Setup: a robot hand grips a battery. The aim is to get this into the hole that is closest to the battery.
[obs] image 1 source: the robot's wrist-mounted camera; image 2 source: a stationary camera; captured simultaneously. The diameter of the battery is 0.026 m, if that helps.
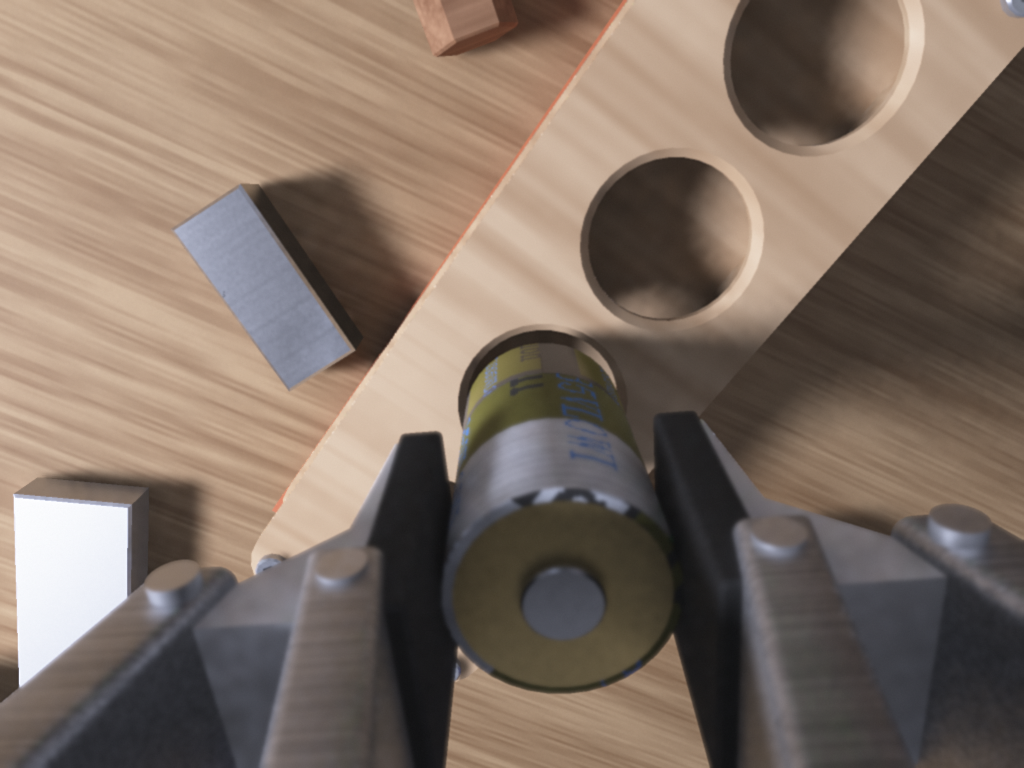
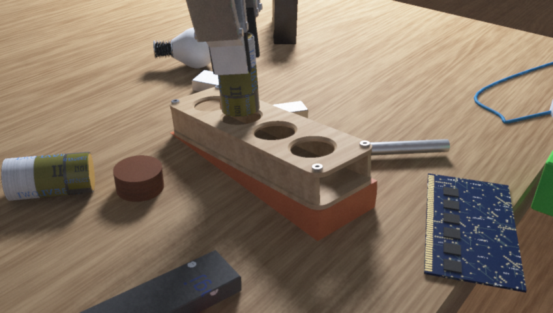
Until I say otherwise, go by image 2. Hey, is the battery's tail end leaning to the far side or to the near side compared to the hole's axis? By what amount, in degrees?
0 deg
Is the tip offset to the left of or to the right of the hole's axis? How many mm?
0.0 mm
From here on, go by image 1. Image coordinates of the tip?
(542, 416)
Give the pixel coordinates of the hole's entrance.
(542, 405)
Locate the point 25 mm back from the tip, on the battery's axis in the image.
(550, 486)
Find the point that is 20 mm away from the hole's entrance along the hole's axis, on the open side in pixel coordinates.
(547, 455)
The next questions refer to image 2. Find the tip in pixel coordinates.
(240, 109)
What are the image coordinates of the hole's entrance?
(241, 115)
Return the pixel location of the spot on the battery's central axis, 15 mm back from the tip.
(238, 88)
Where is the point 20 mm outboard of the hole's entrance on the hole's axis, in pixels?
(238, 88)
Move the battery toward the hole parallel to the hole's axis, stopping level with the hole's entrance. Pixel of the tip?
(241, 115)
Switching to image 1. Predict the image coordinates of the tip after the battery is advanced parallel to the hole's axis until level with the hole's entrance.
(541, 405)
